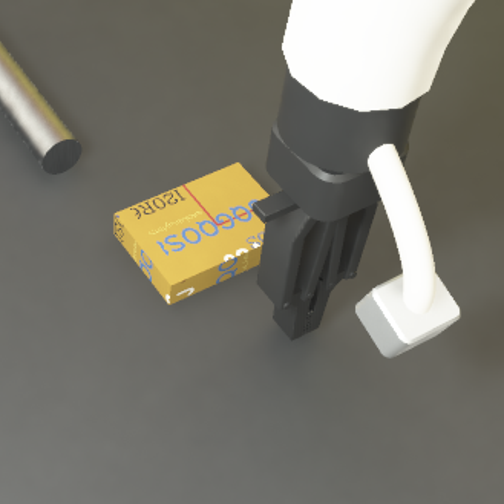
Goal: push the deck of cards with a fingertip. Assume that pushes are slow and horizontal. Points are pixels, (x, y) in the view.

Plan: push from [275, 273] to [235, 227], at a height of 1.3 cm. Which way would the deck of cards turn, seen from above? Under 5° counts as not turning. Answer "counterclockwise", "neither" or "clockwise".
counterclockwise
